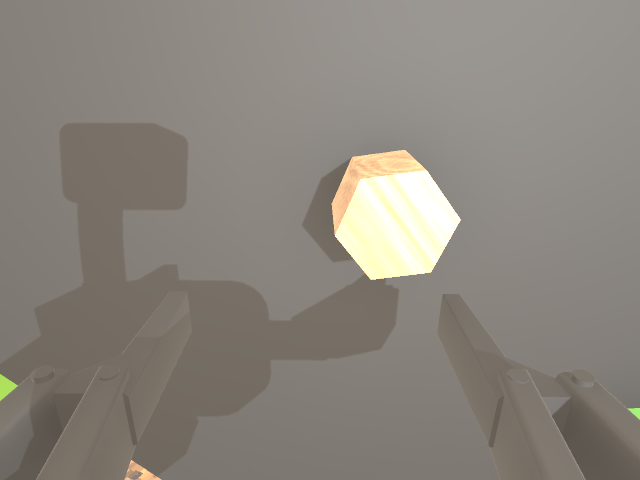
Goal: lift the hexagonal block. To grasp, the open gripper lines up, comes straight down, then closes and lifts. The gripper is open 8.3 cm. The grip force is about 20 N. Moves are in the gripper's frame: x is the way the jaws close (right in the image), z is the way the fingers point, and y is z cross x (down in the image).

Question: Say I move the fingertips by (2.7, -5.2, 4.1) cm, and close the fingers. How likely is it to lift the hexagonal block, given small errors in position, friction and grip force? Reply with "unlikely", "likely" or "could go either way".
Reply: unlikely

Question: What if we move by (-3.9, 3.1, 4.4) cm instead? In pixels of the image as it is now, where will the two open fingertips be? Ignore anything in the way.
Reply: (138, 319) and (321, 320)
